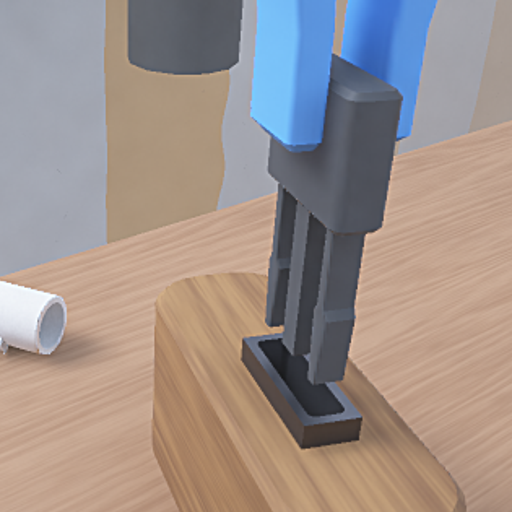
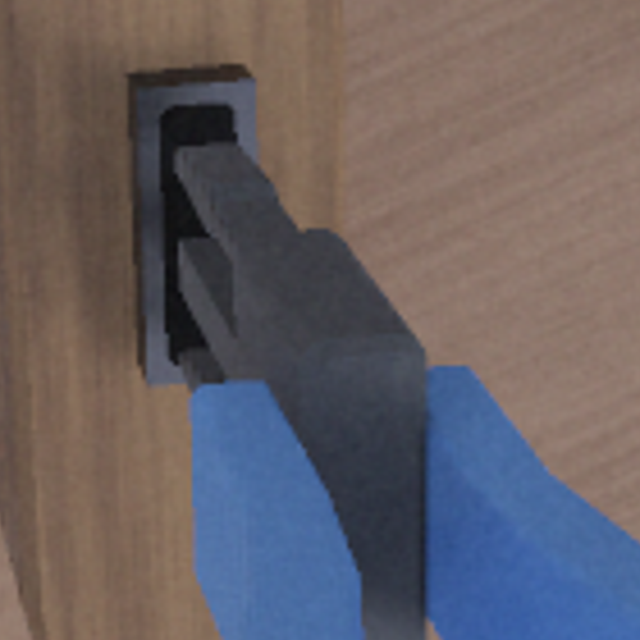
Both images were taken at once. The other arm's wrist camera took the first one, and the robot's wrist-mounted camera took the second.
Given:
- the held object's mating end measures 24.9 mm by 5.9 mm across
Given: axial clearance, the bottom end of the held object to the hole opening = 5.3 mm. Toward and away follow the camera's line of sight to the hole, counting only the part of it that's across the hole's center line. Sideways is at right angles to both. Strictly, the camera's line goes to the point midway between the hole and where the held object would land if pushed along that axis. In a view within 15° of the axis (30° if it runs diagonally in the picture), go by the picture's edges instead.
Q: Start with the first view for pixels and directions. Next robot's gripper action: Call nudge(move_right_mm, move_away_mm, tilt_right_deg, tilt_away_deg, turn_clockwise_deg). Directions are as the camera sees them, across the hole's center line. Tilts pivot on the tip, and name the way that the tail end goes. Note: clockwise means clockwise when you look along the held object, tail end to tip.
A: nudge(-0.1, -0.4, 0, 0, 0)
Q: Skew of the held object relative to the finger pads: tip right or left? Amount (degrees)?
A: 0 deg
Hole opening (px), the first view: (298,374)
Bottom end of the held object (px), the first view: (302,349)
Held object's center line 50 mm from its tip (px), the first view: (335,73)
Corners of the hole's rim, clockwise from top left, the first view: (255,341), (288,337), (347,412), (310,418)
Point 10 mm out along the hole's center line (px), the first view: (304,328)
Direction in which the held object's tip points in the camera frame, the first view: [-0.01, 0.86, 0.51]
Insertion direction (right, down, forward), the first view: [-0.01, 0.86, 0.51]
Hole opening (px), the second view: (200,236)
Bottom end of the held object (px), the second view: (210,260)
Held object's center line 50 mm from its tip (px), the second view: (364,523)
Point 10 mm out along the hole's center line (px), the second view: (224,276)
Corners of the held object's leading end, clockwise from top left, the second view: (174,147), (240,142), (245,370), (181,375)
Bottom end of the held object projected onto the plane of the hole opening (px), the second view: (198,239)
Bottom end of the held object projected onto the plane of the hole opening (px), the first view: (299,373)
